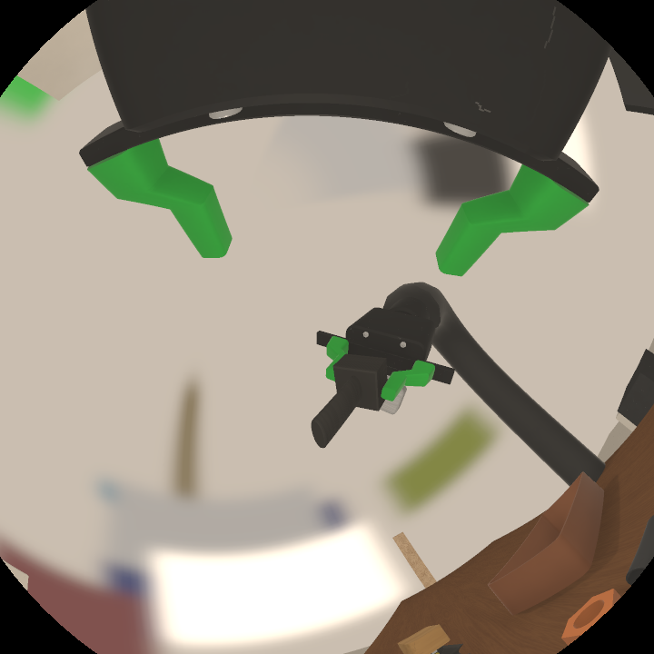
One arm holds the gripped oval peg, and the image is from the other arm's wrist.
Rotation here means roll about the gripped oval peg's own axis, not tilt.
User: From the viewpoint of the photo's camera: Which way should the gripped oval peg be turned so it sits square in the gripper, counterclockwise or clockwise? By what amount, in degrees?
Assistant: 12 degrees clockwise

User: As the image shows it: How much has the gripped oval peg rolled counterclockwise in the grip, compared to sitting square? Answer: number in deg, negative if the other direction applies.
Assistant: 12

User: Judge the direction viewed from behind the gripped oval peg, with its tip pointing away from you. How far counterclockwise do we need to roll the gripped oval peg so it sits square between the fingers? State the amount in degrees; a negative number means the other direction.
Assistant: 12
